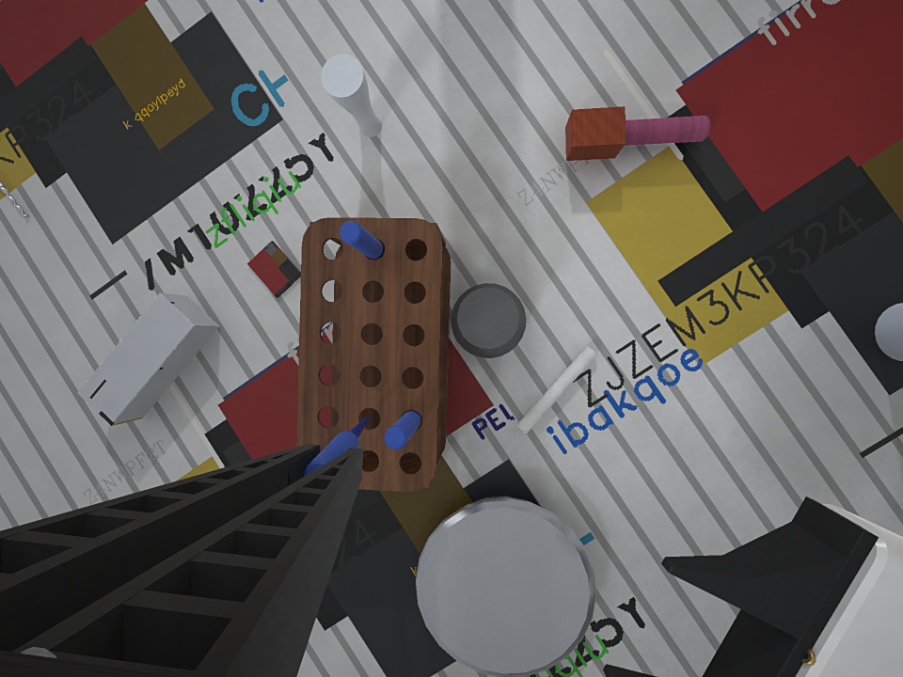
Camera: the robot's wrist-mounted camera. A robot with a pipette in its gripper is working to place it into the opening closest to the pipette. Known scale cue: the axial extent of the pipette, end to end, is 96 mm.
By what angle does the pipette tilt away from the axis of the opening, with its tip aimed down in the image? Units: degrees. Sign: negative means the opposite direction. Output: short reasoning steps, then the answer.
Tip at [368, 417]
50 mm back along its center line: [348, 440]
If it were straight, that would be at [337, 438]
The difference has a component of 2.4 px down in the image
At about 2.28 px/mm, that's 2.4 / 2.28 = 1.1 mm
Its tail end leans asin(1.1 / 50) = 1° that way, so its tip points up in the image
Answer: -1
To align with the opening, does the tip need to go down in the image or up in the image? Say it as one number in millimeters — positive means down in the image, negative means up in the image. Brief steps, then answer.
Tip at [368, 417], opening at [369, 418]
Gap along the axis ≈ 2.4 mm
Pushed straight in, it lands at [369, 416]
Its miss has a component of 2.6 px up in the image
Scale that way ≈ 1.8 px/mm
Offset = 2.6 / 1.8 = 1.4 mm
Answer: 1.4
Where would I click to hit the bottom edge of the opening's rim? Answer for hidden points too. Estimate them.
[369, 429]
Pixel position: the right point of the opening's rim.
[380, 419]
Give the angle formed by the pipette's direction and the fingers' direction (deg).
6°
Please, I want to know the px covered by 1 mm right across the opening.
1.8
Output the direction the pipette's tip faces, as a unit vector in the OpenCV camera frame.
[-0.02, -0.02, 1.00]
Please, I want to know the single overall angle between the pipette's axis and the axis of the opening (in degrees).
6°
